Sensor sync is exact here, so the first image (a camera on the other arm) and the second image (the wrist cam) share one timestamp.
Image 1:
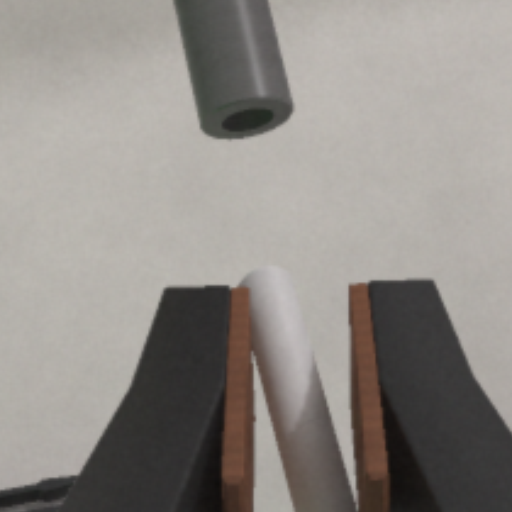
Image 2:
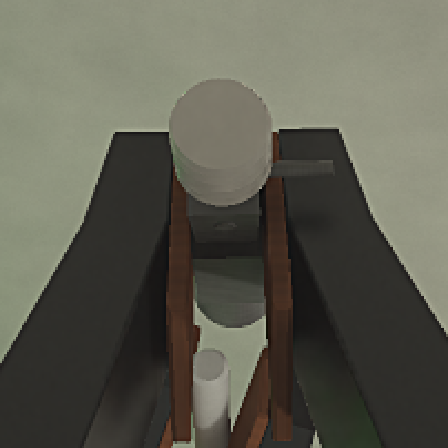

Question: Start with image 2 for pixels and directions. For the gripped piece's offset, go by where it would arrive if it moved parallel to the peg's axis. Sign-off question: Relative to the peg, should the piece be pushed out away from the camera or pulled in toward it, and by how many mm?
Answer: In toward the camera, 2 mm

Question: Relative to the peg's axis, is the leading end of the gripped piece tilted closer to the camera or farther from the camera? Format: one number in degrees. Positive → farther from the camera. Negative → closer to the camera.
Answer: 12

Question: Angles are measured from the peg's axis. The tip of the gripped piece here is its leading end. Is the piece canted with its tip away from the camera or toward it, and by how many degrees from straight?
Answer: Tip away from the camera, 12°

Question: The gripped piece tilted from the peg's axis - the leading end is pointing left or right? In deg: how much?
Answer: right, 1°

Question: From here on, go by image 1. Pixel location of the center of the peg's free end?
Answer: (262, 277)

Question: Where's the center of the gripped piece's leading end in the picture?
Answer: (247, 120)

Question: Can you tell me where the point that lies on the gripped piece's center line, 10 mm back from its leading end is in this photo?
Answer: (230, 44)

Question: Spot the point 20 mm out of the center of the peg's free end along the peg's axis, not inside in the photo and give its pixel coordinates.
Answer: (222, 126)

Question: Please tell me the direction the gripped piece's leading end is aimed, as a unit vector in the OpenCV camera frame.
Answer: [0.22, 0.89, -0.39]

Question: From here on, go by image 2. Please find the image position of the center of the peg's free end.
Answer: (208, 365)

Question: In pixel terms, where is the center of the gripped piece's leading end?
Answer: (234, 286)

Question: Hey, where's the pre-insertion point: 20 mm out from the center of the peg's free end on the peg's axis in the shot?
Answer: (206, 305)

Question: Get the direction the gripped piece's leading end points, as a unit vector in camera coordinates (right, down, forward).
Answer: [0.03, 0.46, 0.89]

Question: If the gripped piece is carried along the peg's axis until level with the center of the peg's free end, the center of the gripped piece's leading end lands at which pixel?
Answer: (235, 353)

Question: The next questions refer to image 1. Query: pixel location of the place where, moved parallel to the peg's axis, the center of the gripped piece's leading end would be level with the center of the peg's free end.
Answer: (293, 282)
